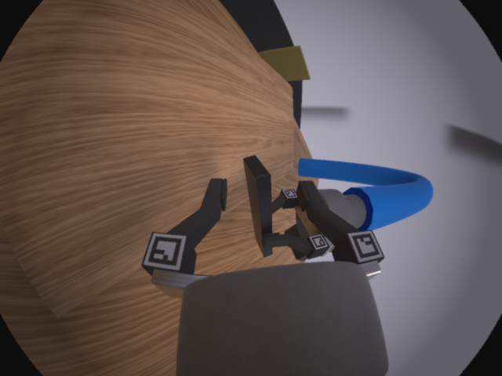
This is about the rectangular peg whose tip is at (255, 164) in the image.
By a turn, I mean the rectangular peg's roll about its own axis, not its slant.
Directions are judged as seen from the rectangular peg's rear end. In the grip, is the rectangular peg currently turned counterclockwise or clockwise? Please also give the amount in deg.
Clockwise, 5°

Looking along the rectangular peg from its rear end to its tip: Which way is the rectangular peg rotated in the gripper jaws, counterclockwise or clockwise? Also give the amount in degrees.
Clockwise, 5°

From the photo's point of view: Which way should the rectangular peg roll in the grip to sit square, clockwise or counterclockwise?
Clockwise
